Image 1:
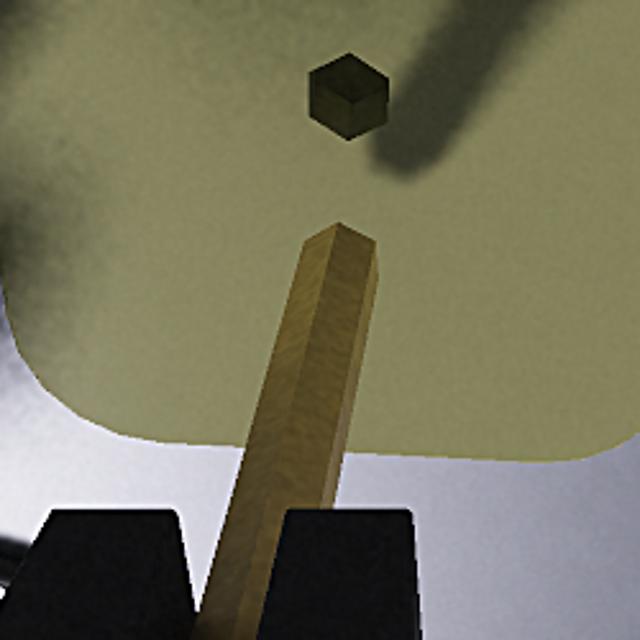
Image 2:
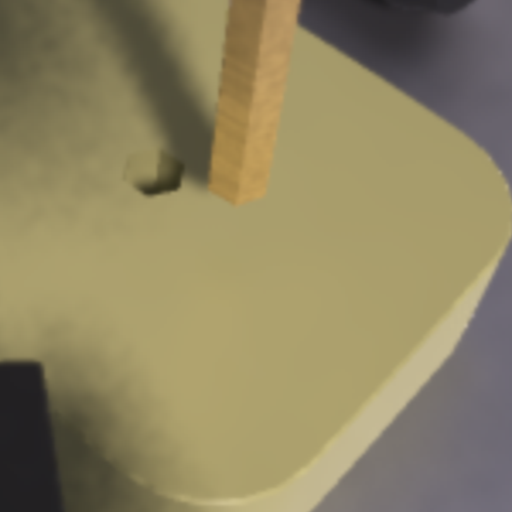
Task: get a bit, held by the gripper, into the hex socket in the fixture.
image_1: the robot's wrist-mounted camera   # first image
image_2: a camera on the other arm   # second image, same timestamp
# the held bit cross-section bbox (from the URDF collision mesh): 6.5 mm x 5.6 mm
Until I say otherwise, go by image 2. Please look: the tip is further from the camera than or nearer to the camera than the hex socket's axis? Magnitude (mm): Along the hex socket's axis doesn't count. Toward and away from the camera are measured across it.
5.6 mm nearer
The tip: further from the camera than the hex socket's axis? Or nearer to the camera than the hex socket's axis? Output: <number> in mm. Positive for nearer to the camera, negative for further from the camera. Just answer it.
5.6
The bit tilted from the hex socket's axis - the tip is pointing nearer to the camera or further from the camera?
further
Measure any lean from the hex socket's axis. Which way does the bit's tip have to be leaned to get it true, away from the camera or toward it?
Toward
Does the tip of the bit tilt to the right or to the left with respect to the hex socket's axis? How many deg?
2° right
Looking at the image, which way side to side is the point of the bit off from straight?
Right
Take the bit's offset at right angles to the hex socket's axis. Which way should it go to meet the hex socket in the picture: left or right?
Left
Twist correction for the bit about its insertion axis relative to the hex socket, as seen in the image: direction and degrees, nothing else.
clockwise 6°
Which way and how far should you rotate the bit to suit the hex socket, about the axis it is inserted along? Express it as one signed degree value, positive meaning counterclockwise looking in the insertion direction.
-6°
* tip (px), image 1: (342, 257)
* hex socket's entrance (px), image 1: (348, 97)
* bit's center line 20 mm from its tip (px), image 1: (310, 388)
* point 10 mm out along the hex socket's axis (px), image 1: (342, 149)
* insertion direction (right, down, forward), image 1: [-0.06, -0.63, 0.77]
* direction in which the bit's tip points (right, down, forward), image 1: [0.00, -0.63, 0.78]
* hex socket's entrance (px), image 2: (153, 171)
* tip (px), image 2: (237, 182)
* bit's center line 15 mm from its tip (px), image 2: (252, 81)
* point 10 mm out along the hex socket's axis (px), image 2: (160, 107)
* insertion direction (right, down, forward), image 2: [0.01, 0.46, 0.89]
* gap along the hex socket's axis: 6.9 mm
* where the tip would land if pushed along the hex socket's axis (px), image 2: (228, 225)
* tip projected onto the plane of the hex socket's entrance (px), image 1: (346, 219)
